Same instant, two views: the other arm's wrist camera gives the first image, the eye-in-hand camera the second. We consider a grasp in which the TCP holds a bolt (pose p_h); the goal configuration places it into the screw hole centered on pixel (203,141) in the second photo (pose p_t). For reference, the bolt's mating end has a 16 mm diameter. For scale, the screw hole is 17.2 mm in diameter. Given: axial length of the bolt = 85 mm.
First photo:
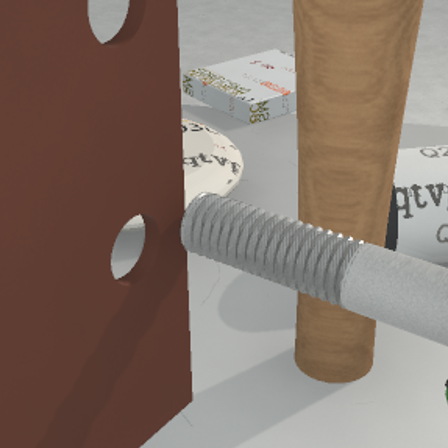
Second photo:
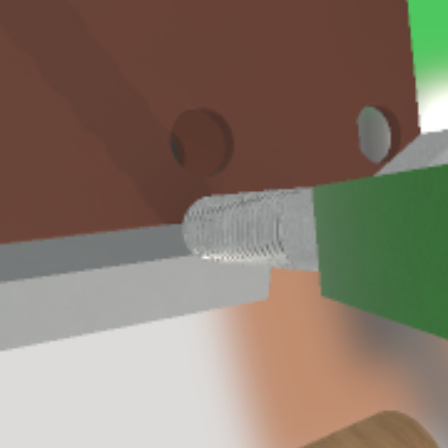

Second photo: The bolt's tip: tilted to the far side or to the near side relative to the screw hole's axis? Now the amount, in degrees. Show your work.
If it were straight, the bolt would be seen about 27° from end-on
It's seen about 26° from end-on
Its tail end leans 27 - 26 = 1° to the near side, so its tip points to the far side
Final answer: Far side, 1°
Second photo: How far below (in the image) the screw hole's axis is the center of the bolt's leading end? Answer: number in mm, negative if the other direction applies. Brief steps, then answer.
Tip at [210, 228], screw hole at [203, 141]
Gap along the axis ≈ 1.8 mm
Pushed straight in, it lands at [207, 228]
Its miss has a component of 86.6 px toward the bottom of the picture
Scale that way ≈ 4.13 px/mm
Offset = 86.6 / 4.13 = 21.0 mm
Final answer: 21.0
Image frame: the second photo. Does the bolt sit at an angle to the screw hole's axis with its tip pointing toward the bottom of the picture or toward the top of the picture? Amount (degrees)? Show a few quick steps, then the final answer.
Tip at [210, 228]
30 mm back along its center line: [276, 229]
If it were straight, that would be at [278, 224]
The difference has a component of 3.5 px toward the bottom of the picture
At about 4.89 px/mm, that's 3.5 / 4.89 = 0.7 mm
Its tail end leans asin(0.7 / 30) = 1° that way, so its tip points toward the top of the picture
Final answer: Up, 1°
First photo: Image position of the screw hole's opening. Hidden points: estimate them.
[136, 250]
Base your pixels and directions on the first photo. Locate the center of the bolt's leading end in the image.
[197, 221]
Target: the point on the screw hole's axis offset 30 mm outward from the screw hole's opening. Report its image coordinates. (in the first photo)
[243, 290]
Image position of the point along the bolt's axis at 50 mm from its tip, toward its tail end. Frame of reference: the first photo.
[384, 285]
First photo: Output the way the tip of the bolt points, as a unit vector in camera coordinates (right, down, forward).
[-0.81, -0.30, 0.50]
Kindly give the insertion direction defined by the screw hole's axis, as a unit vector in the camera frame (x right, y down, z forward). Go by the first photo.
[-0.79, -0.29, 0.53]
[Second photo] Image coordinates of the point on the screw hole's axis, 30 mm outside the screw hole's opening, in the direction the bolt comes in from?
[268, 122]
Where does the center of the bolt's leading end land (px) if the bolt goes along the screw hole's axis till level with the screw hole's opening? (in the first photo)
[191, 219]
